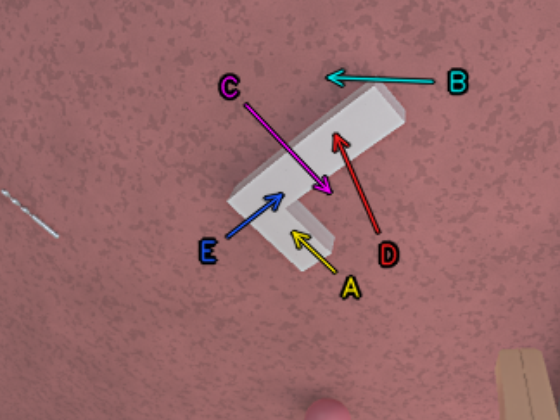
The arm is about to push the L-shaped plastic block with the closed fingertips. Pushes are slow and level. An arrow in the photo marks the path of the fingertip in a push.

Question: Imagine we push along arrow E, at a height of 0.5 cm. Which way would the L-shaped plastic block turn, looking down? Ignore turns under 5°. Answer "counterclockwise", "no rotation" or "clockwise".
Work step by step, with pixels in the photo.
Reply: The push goes from [227, 236] to [281, 195].
In the photo, it goes mostly right.
The center of mass is at [307, 178].
The push's line passes through the center of mass.
Pushing right, through the center of mass, slides it with almost no turn.
Answer: no rotation
